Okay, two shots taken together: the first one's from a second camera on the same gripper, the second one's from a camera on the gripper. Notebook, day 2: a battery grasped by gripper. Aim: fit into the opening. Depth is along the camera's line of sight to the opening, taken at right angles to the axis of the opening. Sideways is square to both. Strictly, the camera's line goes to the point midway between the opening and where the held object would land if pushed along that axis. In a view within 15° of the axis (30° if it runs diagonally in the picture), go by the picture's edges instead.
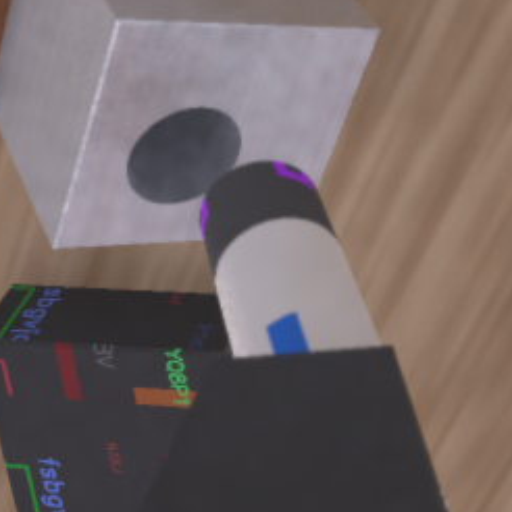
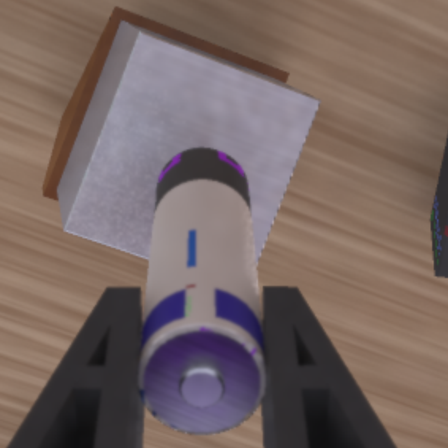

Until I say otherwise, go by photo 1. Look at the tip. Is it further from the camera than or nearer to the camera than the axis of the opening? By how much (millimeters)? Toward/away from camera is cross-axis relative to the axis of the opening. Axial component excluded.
Nearer, 1 mm

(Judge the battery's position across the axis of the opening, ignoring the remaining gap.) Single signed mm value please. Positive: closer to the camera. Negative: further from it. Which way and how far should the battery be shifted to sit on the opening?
-1

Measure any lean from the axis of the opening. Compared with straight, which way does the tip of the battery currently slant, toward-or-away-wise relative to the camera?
Away from the camera

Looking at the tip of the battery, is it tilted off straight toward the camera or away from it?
Away

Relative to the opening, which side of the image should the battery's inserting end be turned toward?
Left

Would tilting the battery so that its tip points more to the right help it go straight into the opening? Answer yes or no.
no
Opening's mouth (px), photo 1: (184, 156)
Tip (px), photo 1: (259, 210)
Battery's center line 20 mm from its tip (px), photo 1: (295, 317)
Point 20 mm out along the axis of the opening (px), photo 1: (248, 263)
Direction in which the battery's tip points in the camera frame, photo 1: [-0.21, -0.48, 0.85]
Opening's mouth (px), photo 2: (200, 191)
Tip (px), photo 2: (202, 189)
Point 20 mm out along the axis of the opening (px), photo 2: (222, 220)
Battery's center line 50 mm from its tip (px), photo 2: (201, 382)
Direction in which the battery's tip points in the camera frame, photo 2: [0.02, -0.31, 0.95]
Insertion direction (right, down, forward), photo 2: [-0.16, -0.10, 0.98]
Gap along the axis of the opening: 15 mm
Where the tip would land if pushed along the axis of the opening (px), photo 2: (187, 170)
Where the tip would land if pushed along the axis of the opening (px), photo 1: (211, 134)
